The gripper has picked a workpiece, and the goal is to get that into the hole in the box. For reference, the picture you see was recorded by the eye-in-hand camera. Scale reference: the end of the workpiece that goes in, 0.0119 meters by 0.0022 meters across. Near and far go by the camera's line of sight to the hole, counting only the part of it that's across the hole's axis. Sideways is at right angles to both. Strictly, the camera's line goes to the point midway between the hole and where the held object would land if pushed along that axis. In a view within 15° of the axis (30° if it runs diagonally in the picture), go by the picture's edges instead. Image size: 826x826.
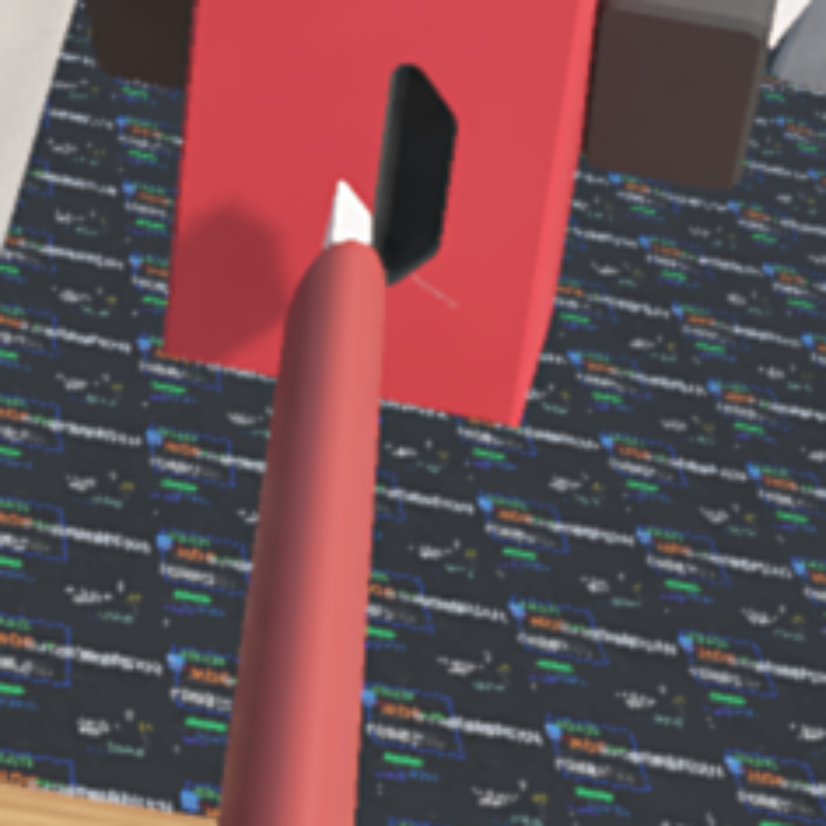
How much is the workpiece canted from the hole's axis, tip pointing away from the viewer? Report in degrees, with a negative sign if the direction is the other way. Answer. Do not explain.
-13

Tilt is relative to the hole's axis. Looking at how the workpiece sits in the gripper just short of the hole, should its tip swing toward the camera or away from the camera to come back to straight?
Its tip should swing 13° away from the camera.

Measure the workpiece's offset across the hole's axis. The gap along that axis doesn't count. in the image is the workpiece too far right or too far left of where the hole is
too far left

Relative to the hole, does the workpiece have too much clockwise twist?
Yes.

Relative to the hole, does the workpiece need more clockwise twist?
No.

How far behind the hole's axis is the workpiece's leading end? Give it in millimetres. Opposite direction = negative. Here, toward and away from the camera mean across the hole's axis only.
5

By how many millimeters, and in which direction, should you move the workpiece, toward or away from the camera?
5 mm toward the camera

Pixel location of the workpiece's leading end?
(339, 259)

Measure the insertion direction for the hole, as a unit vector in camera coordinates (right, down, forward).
[0.25, -0.40, 0.88]

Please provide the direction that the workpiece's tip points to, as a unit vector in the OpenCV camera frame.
[0.11, -0.66, 0.75]

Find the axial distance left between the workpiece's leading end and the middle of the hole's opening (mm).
4

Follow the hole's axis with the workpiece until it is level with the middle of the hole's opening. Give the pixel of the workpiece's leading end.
(352, 232)
